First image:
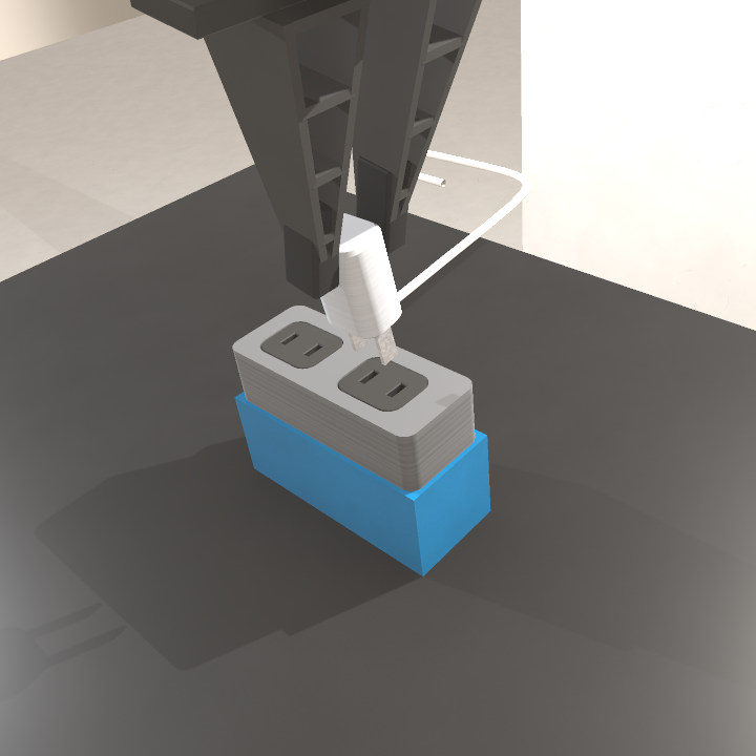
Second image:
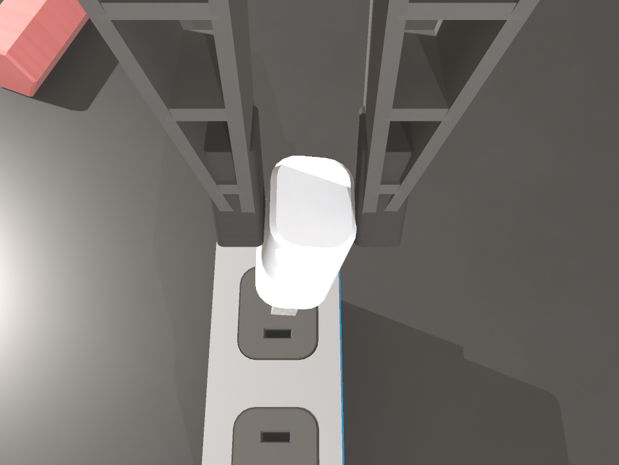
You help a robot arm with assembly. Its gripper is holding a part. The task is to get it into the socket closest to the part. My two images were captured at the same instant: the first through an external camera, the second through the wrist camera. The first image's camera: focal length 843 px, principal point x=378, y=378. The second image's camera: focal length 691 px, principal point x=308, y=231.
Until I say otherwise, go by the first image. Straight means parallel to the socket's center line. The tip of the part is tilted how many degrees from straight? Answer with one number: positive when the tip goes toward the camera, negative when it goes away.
-7°
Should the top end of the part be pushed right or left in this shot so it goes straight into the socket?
Right.
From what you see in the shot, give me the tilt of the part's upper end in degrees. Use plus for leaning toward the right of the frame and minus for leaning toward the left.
-7°
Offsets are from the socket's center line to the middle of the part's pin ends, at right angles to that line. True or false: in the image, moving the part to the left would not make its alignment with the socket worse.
False
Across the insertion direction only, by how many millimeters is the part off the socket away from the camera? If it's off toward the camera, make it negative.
-1.9 mm
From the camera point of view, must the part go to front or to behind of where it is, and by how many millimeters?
To behind, 1.9 mm
